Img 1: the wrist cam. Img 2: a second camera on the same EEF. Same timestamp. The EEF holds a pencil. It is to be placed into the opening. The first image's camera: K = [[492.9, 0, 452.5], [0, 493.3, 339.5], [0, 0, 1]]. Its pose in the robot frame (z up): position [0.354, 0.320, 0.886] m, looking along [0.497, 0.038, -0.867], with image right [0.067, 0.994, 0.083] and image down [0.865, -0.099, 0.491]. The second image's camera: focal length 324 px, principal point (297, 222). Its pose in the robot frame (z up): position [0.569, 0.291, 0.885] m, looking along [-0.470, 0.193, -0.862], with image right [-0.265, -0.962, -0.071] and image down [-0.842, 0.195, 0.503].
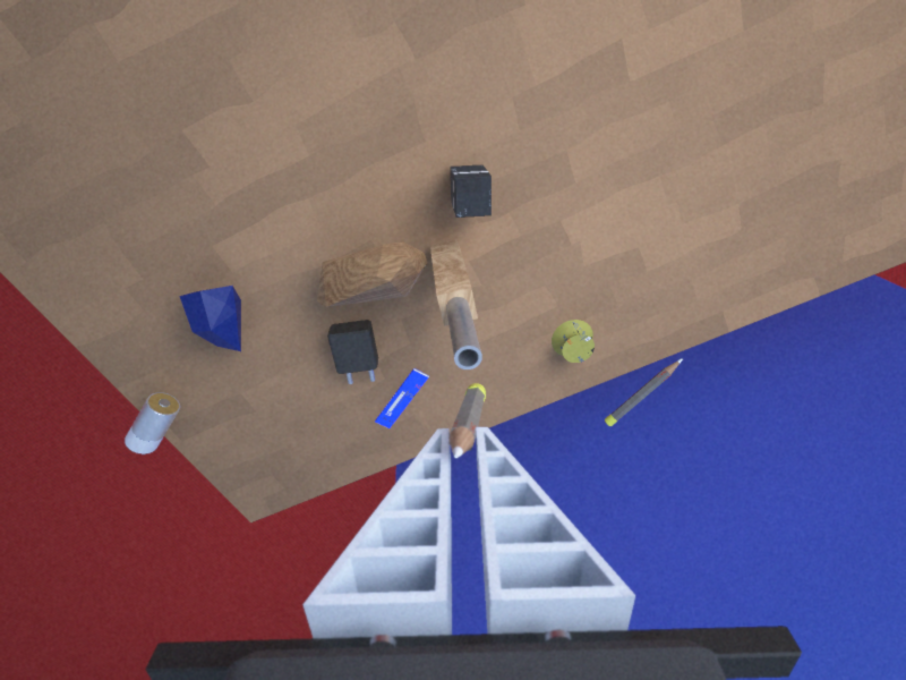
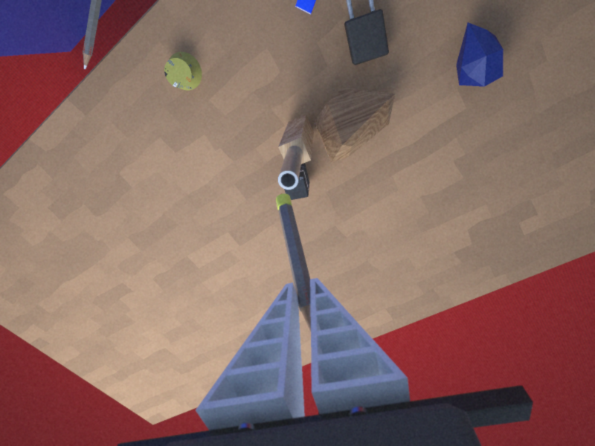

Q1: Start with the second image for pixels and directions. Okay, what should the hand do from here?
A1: Tilt the pencil's rear end 20 degrees to the left and 18 degrees toward the viewer, pivoting on its leading end. Move the pencil 0.7 mm to the right and 0.5 mm away from the viewer. Then slide it straight in.

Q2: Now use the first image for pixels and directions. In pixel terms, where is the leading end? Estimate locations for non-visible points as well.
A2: (476, 392)

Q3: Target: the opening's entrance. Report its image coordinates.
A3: (468, 357)

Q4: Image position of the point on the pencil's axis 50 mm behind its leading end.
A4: (467, 419)

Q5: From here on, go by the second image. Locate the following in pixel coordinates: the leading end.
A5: (282, 197)

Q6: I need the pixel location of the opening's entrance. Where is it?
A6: (288, 180)

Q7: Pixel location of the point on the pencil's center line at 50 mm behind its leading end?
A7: (298, 265)

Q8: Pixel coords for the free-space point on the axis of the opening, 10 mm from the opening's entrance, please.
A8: (286, 186)

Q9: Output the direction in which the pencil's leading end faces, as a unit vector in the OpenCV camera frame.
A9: [-0.20, -0.78, 0.60]

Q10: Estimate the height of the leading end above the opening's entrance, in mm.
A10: 29.4 mm

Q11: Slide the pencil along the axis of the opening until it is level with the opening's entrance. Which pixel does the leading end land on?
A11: (287, 179)

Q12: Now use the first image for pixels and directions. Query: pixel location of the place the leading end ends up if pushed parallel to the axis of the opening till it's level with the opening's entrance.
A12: (469, 359)
